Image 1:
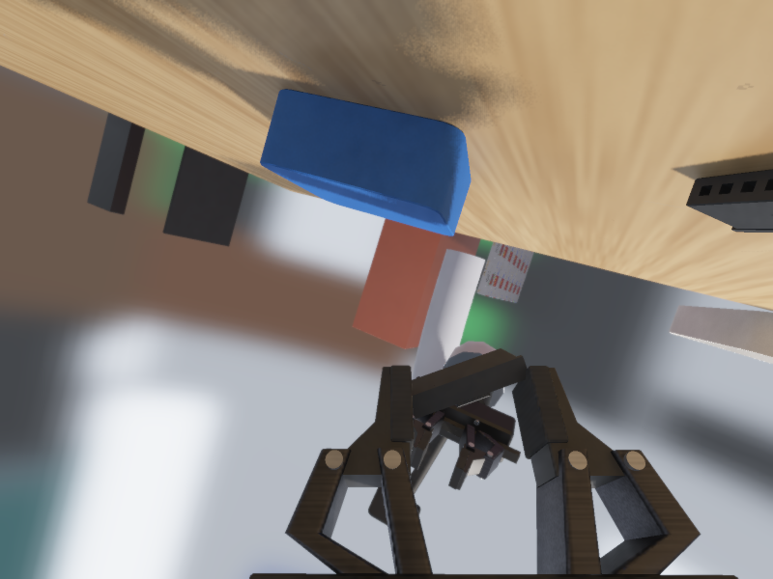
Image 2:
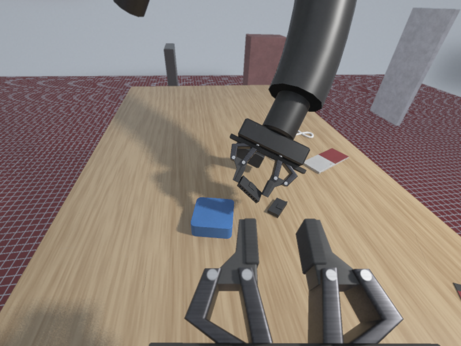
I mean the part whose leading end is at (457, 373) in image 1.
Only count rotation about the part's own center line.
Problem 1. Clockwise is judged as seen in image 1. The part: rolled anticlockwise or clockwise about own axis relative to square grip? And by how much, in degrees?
anticlockwise, 20 deg
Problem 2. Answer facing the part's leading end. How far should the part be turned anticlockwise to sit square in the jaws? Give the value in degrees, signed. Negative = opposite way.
20
